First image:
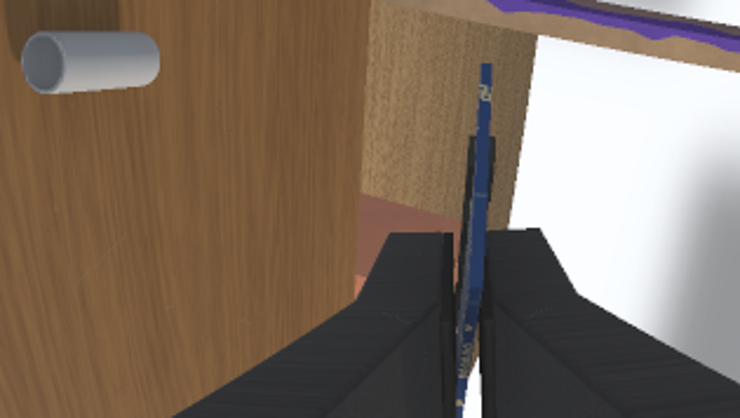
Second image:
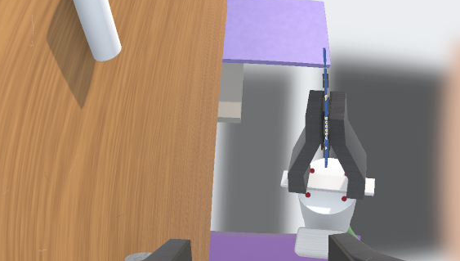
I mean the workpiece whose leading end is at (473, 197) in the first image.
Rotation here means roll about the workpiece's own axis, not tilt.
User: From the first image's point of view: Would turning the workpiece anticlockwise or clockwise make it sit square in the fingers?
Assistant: Anticlockwise
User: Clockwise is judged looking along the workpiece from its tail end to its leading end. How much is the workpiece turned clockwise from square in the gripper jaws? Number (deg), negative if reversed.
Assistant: 4
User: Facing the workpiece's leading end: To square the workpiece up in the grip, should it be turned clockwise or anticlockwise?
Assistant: Clockwise
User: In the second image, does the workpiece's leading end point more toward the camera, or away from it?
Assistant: Toward
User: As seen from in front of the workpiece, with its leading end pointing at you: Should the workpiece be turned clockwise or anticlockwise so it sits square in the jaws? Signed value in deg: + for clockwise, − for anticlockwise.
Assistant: 4
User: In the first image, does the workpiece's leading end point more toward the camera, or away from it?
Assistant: Away
